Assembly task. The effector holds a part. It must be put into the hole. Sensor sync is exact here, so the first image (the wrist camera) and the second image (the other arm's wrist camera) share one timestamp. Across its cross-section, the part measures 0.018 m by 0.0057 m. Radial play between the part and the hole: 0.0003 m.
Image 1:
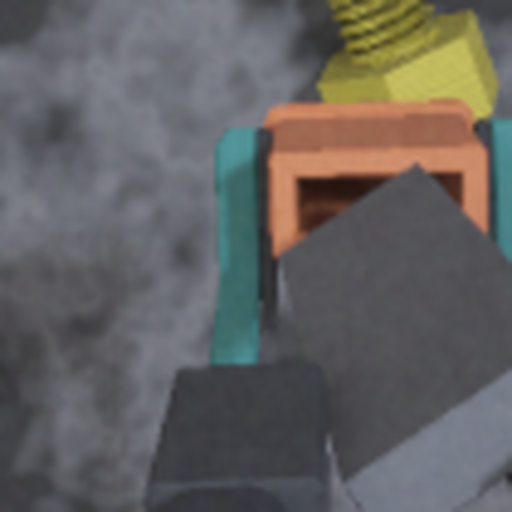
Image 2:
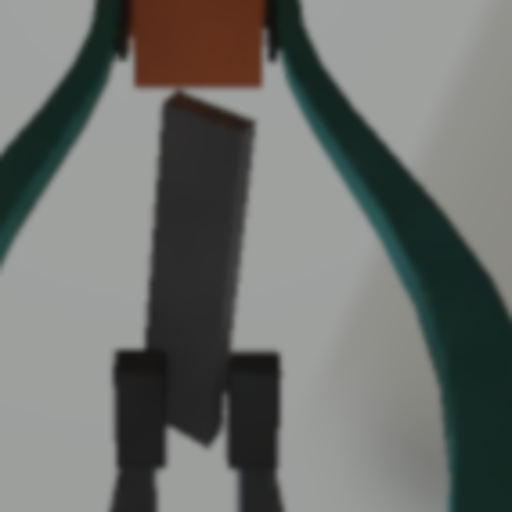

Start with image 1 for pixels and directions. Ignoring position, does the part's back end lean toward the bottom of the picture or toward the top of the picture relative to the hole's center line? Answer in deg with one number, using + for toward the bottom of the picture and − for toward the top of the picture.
0
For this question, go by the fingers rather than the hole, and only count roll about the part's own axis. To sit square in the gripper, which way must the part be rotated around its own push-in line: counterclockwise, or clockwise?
It must be rotated clockwise, by 31 degrees.
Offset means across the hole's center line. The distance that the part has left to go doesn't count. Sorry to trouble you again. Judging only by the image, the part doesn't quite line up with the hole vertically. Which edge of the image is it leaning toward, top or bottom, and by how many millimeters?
Bottom, 1.8 mm
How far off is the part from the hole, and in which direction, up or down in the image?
1.8 mm down
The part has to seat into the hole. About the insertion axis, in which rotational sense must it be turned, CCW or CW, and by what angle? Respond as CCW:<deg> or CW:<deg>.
CW:31
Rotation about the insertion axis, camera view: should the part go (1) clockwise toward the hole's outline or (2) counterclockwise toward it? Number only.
1
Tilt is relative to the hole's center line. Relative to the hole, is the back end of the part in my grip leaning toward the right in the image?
Yes
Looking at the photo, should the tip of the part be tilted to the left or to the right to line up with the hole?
To the right.
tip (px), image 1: (361, 230)
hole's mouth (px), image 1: (379, 203)
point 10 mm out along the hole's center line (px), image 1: (382, 218)
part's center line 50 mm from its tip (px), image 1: (423, 338)
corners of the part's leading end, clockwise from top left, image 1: (277, 255), (417, 161), (445, 205), (306, 299)
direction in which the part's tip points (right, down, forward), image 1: [-0.08, -0.09, 0.99]
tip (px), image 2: (209, 110)
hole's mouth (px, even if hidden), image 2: (197, 74)
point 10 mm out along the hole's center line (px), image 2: (197, 119)
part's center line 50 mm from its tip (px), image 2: (189, 317)
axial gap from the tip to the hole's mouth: 6.9 mm
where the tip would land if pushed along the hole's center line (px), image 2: (209, 78)
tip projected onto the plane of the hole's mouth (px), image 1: (360, 219)
